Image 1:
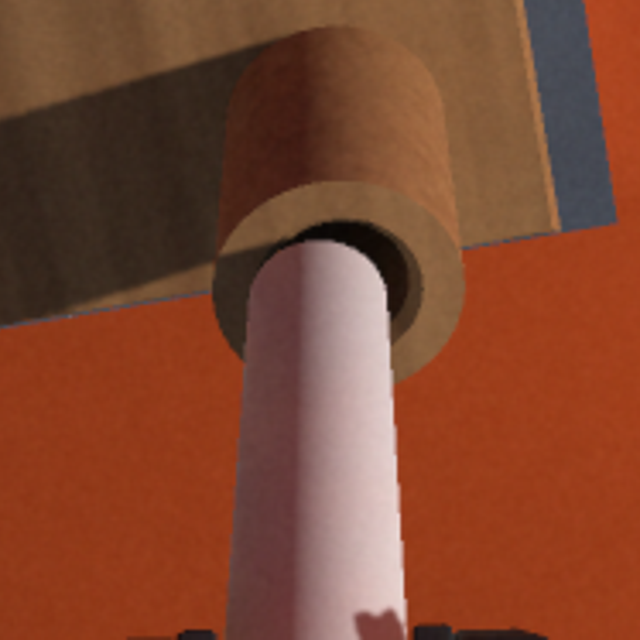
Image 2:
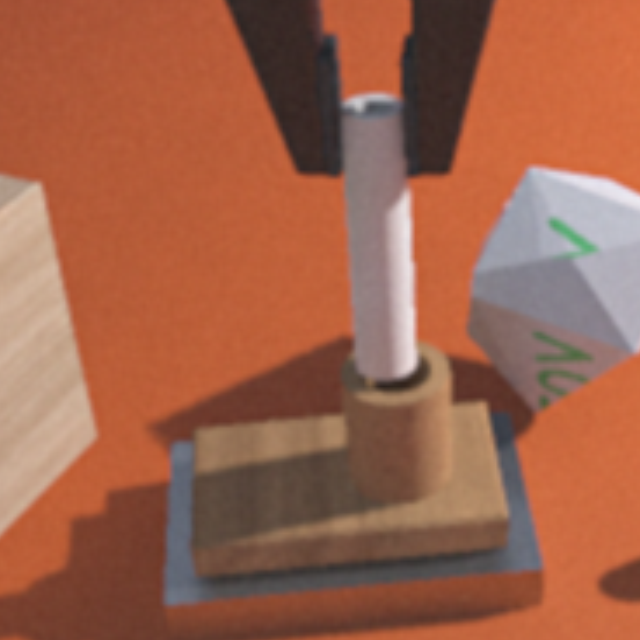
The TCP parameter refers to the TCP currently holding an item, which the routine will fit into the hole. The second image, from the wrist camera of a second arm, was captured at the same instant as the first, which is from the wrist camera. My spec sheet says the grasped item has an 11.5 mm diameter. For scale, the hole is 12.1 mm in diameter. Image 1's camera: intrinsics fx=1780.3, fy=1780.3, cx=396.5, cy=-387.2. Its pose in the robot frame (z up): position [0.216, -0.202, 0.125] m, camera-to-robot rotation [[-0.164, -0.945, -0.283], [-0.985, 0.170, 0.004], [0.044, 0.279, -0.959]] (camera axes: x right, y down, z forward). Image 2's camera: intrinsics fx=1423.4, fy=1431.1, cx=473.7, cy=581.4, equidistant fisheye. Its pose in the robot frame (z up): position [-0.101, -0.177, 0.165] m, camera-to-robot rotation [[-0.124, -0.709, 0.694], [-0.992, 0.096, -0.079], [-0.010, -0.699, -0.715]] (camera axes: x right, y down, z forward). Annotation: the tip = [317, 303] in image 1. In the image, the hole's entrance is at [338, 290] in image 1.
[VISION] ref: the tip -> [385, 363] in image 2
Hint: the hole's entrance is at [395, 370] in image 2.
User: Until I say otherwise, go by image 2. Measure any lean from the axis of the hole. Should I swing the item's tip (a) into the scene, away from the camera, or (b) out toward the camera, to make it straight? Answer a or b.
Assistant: a

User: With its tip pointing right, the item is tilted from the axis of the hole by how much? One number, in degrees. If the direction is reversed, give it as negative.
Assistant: 0

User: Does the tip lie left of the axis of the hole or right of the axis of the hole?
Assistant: Left
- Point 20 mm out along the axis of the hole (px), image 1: [342, 466]
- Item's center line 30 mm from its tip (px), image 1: [316, 563]
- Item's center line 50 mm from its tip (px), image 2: [373, 124]
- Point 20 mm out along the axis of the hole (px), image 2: [390, 285]
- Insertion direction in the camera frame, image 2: [0.01, 0.70, 0.72]
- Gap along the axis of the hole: 1.7 mm
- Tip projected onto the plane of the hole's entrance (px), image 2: [386, 370]
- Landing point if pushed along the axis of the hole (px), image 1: [317, 290]

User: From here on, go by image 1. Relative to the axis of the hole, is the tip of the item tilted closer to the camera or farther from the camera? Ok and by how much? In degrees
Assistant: Farther, 5 deg

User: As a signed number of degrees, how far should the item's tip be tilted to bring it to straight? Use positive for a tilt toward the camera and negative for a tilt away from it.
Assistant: +5°
